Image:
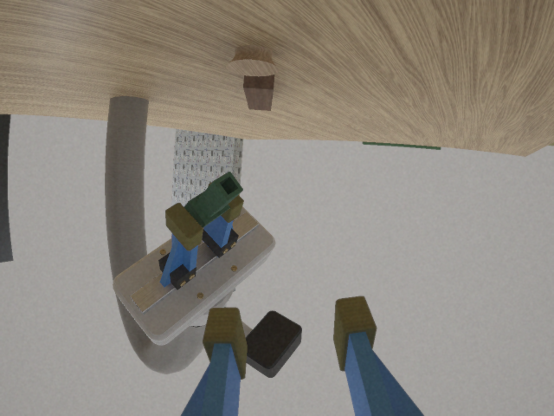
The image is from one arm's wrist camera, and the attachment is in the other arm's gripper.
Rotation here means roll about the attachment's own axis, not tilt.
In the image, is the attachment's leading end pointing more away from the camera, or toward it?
toward
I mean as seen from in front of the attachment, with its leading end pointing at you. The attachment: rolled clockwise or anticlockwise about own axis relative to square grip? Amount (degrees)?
1.2 deg anticlockwise
